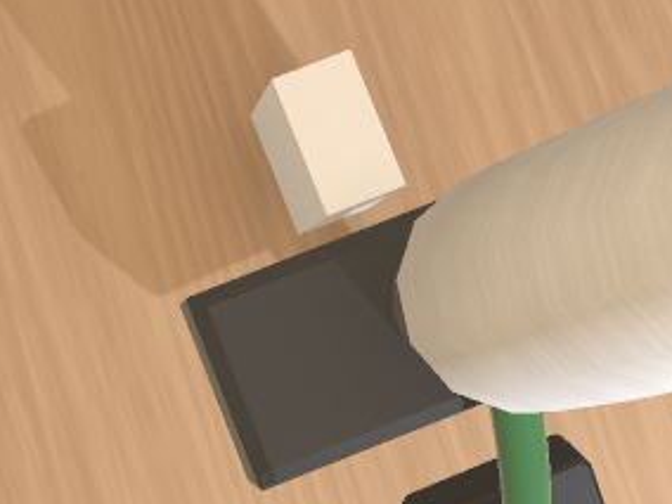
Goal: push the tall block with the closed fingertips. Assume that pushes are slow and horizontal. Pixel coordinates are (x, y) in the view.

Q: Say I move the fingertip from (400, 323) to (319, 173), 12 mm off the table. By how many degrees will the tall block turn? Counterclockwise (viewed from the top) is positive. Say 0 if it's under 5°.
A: 0

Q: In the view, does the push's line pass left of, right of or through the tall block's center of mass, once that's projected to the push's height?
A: Through it
